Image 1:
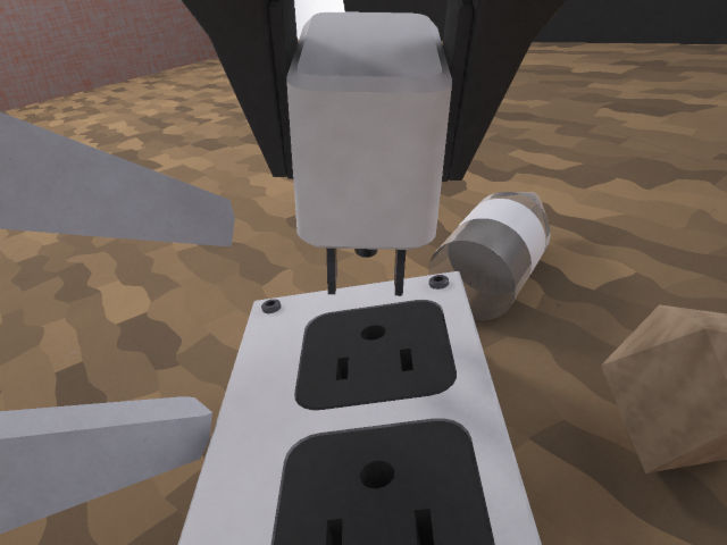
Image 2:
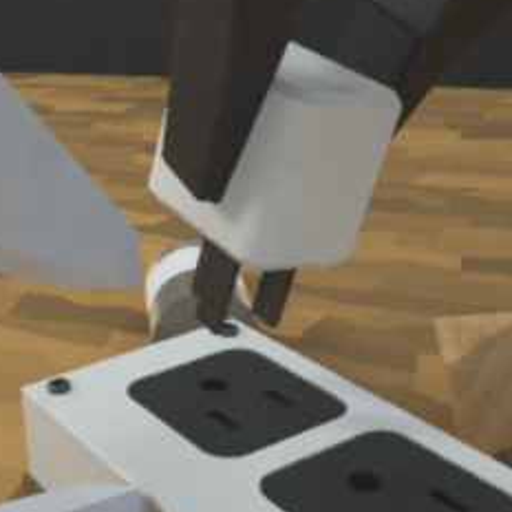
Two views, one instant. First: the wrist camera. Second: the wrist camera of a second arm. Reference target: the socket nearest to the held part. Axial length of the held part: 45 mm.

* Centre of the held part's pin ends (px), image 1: (365, 269)
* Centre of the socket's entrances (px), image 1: (373, 348)
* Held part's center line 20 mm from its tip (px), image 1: (367, 182)
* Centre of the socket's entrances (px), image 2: (233, 397)
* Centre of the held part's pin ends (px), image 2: (219, 310)
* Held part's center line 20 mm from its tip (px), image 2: (248, 207)
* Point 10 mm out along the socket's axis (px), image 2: (234, 348)
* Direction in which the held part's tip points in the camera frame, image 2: [-0.19, 0.84, 0.52]
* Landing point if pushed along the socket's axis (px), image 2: (219, 384)
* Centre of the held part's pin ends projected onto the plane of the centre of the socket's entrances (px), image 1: (377, 332)
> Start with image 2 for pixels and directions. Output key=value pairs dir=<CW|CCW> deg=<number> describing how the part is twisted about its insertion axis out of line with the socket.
dir=CW deg=1.6
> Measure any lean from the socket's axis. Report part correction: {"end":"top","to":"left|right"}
{"end":"top","to":"left"}
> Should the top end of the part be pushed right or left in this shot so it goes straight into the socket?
Left.
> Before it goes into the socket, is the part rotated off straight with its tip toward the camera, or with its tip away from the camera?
It's rotated with its tip away from the camera.
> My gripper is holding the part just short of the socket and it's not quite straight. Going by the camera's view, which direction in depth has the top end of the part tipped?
Toward the camera
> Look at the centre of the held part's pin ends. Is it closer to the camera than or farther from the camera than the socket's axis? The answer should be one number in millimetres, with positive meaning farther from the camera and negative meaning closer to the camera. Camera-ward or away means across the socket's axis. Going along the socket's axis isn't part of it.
5
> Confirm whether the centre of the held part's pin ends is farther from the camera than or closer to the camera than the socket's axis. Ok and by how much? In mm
5 mm farther
